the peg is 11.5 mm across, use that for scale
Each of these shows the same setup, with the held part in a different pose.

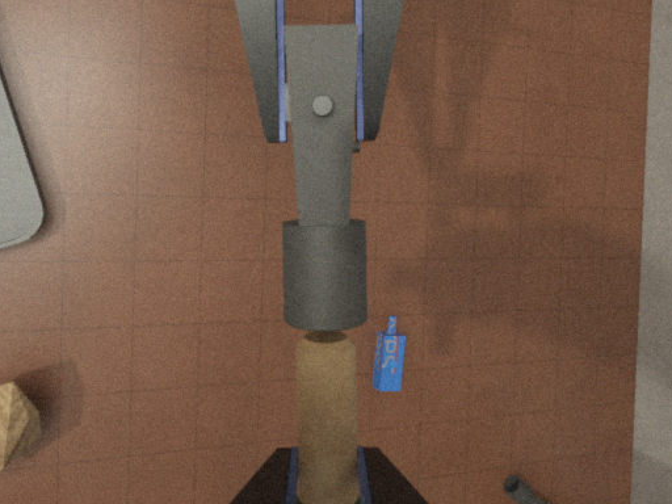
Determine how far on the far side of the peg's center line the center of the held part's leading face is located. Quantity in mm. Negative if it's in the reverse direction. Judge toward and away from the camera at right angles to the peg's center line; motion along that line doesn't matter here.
0

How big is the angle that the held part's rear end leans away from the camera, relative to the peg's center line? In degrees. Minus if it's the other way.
0

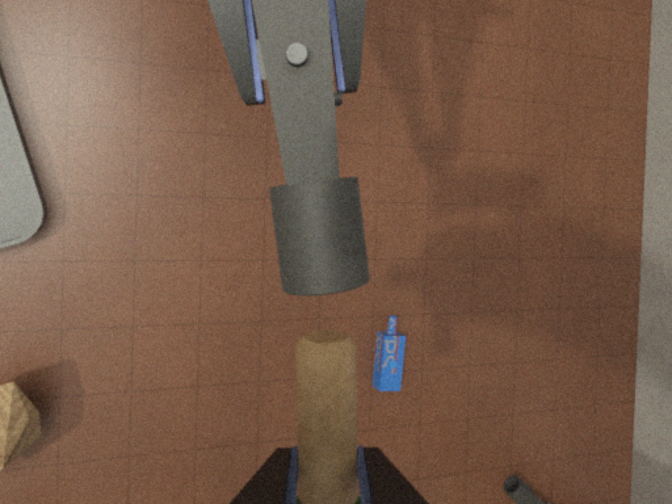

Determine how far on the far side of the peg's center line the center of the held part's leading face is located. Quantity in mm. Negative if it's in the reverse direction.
-6

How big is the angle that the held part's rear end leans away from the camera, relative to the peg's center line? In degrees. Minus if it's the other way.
0

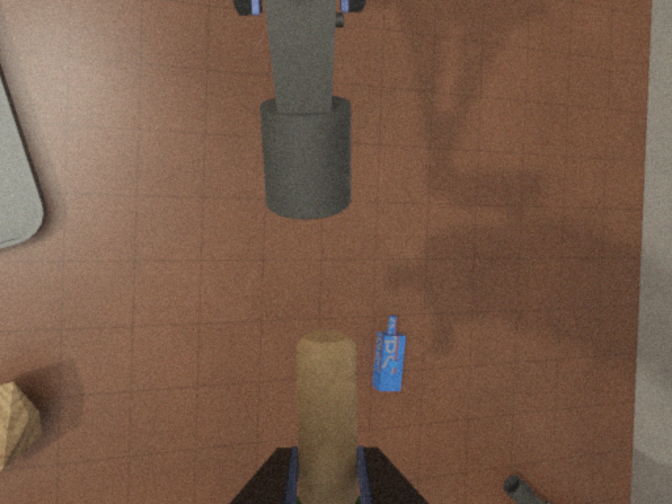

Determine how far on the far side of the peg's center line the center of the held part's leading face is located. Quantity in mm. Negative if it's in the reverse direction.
0

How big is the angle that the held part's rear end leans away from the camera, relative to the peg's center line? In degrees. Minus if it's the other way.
-20

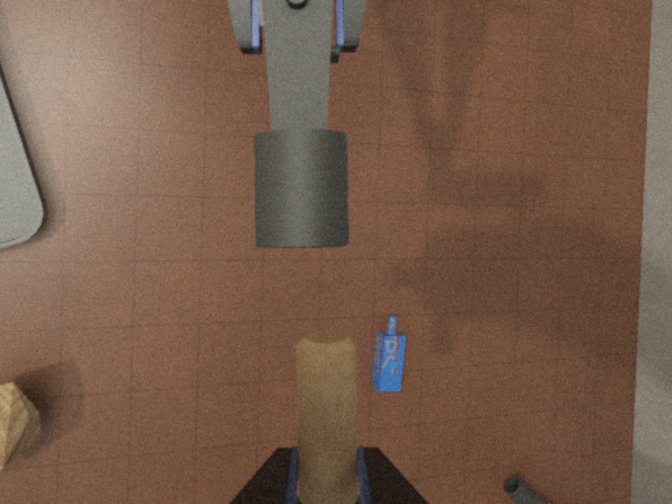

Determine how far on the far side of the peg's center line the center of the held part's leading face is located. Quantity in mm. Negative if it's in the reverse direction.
-11

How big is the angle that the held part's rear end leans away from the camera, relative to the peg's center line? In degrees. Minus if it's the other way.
5

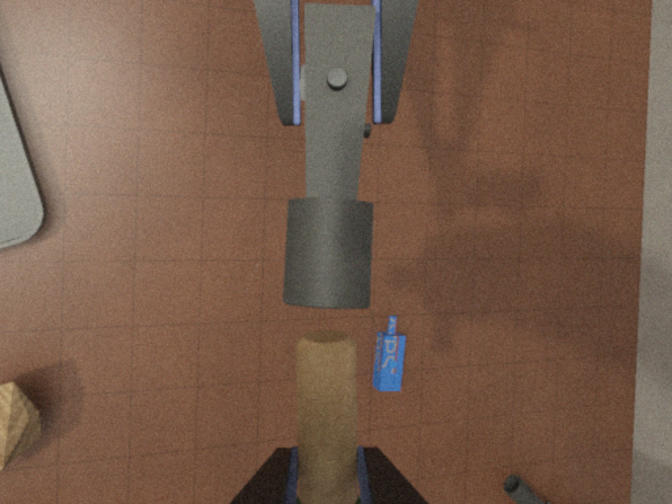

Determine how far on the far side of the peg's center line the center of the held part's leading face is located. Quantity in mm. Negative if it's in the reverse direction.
-5

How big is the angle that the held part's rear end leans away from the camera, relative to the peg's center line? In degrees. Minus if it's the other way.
10

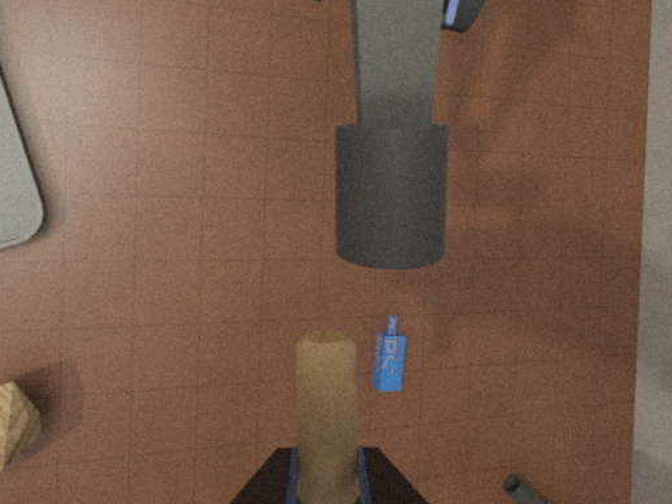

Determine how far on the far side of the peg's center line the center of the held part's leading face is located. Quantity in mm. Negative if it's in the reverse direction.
-22

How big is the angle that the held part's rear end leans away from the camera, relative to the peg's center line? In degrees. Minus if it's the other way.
-7

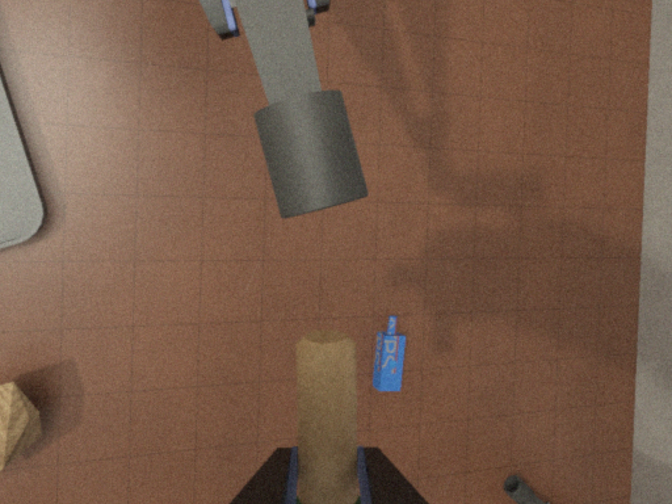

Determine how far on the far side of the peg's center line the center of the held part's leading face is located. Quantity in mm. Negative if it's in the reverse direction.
-7

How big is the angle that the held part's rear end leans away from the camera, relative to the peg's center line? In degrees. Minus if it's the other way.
2

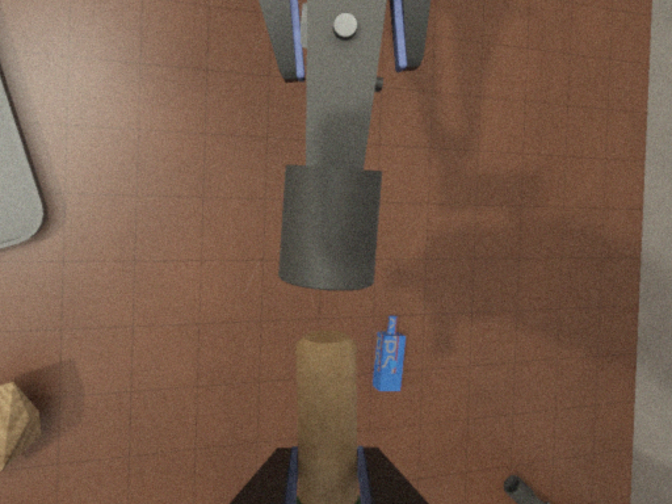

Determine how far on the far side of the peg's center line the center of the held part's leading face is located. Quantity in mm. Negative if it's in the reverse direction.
-13

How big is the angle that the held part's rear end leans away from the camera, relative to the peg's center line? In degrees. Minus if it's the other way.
0
